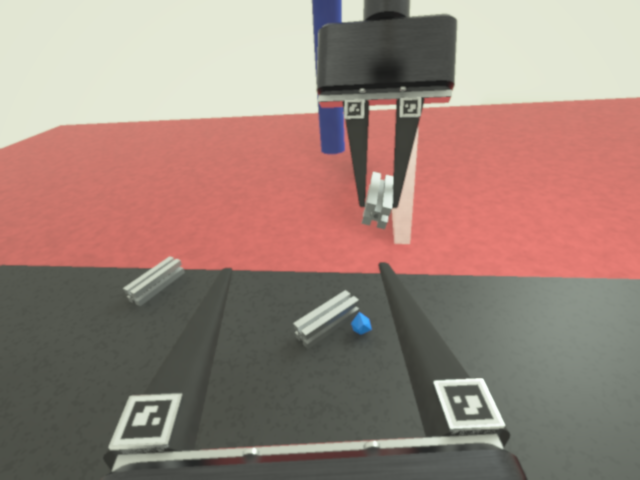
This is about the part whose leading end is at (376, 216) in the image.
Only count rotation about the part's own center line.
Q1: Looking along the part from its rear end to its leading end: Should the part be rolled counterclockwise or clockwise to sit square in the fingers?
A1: clockwise

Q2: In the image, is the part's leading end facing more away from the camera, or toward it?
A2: toward

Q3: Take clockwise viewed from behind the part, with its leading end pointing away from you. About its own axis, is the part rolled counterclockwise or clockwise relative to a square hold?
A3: counterclockwise
